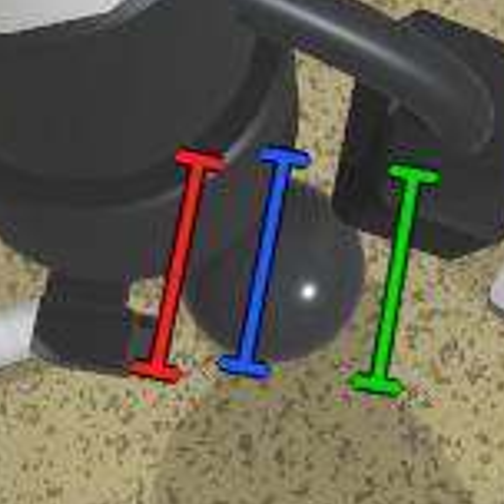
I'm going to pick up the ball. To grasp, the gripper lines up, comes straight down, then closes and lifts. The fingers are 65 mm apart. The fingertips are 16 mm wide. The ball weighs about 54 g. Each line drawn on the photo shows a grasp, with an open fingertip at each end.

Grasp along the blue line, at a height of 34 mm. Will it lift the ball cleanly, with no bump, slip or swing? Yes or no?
Yes
